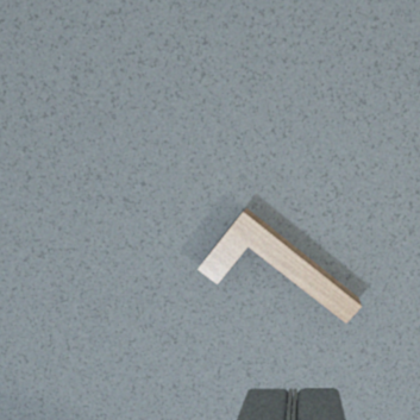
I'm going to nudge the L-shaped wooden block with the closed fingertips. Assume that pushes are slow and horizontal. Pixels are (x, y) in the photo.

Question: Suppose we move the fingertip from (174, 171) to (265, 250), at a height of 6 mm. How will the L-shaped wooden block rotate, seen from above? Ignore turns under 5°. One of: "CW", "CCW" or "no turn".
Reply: no turn
